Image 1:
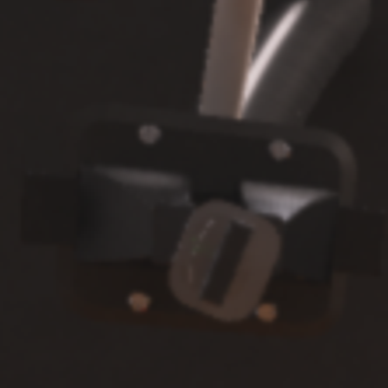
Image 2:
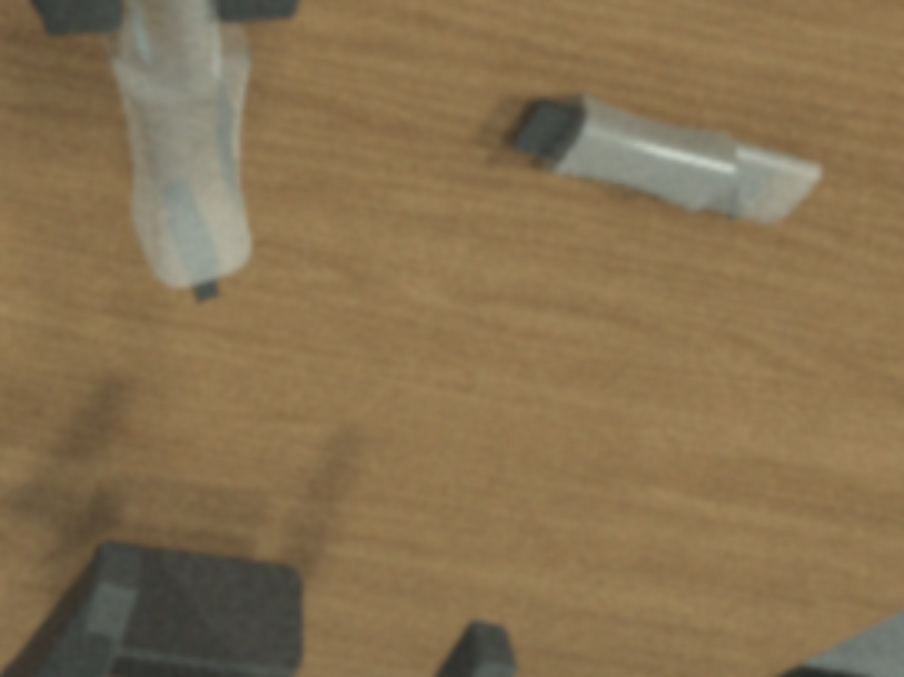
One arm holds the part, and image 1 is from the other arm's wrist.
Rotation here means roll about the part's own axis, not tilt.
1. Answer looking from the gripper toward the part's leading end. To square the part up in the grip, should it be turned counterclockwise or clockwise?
Clockwise
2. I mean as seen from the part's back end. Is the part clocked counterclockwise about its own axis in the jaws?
Yes
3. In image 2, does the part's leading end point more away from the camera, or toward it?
Away
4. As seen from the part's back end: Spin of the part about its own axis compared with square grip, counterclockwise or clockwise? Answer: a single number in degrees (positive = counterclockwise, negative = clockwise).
18.1
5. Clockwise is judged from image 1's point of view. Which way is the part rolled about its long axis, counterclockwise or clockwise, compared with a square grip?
Clockwise
